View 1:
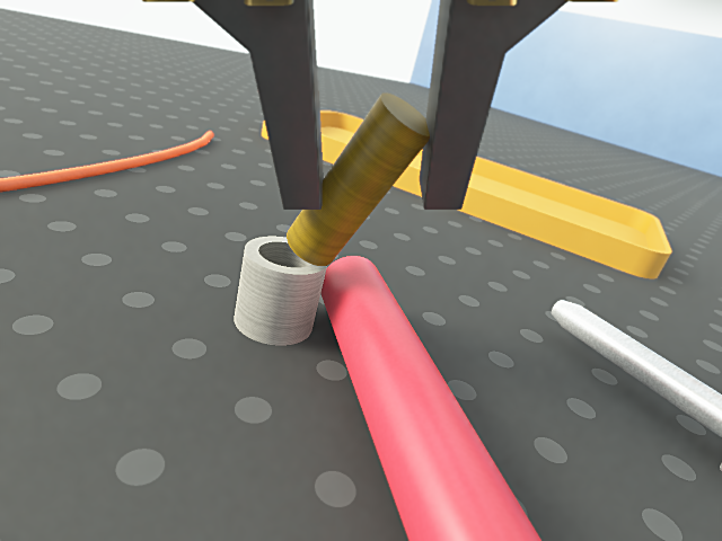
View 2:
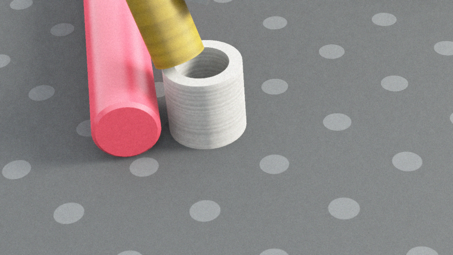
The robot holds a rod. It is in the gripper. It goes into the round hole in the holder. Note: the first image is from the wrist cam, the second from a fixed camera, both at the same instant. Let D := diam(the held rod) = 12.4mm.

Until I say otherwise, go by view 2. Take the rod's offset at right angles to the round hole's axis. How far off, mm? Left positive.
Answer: 5.0 mm

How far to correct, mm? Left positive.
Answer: -5.0 mm

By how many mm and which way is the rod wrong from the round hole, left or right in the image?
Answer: 5.0 mm left

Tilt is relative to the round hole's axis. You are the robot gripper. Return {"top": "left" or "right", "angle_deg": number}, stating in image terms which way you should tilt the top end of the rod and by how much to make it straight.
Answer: {"top": "right", "angle_deg": 17}

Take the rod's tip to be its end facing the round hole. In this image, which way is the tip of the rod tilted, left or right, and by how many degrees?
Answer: Right, 17 degrees

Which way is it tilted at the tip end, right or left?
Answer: right

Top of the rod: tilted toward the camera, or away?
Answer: Away

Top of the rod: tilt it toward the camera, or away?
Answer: Toward

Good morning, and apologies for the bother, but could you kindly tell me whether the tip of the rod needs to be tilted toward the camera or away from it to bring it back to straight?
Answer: Away
